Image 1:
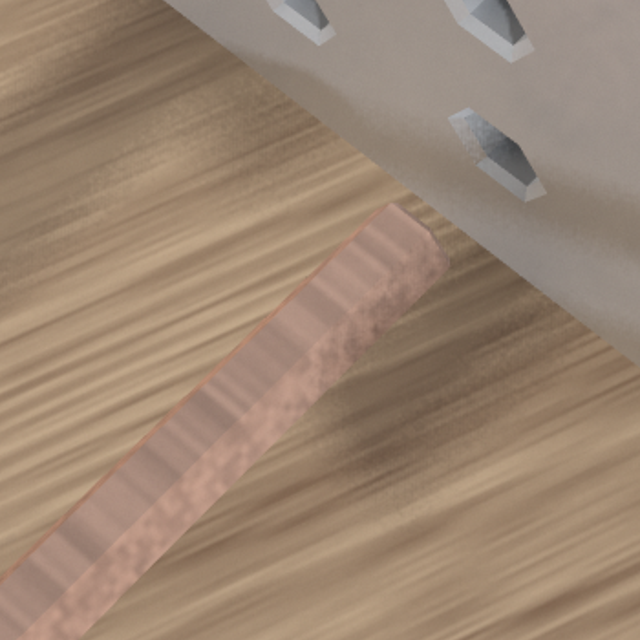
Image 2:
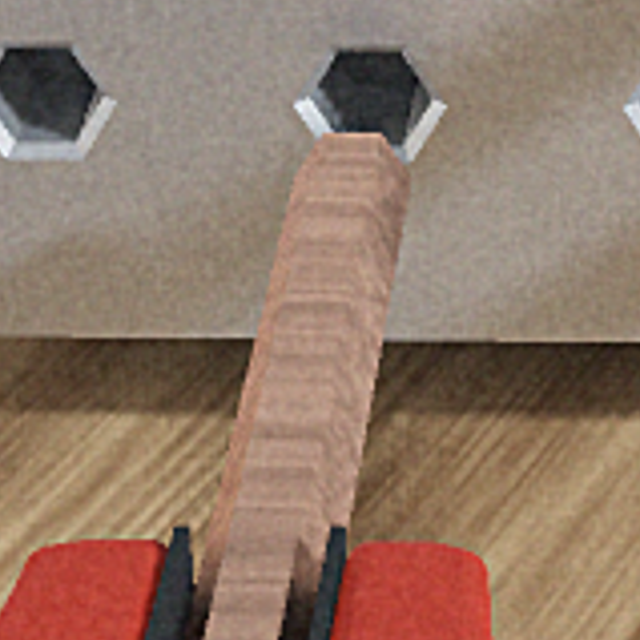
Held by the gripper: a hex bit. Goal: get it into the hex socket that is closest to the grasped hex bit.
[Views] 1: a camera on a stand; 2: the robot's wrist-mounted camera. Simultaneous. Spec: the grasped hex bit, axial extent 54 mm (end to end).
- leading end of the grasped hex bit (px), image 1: (417, 233)
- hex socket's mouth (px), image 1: (496, 155)
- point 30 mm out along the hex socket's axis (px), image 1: (196, 452)
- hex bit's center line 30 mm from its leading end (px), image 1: (107, 540)
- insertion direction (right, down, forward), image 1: [0.64, -0.66, 0.38]
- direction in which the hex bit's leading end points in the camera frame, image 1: [0.64, -0.66, 0.38]
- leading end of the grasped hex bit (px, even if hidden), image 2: (354, 174)
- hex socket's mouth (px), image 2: (370, 105)
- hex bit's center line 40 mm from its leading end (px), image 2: (267, 580)
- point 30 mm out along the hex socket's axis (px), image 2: (312, 374)
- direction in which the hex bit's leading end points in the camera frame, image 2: [-0.01, -0.41, 0.91]
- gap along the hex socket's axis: 8.2 mm
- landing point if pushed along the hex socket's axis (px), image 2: (368, 107)
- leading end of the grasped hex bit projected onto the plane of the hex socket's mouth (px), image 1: (496, 155)

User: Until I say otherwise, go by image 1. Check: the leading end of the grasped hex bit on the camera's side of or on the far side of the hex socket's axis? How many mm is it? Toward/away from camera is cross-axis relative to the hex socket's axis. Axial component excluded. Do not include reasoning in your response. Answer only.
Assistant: far side, 0.2 mm

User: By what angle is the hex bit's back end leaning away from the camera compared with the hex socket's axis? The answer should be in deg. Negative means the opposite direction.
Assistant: 0
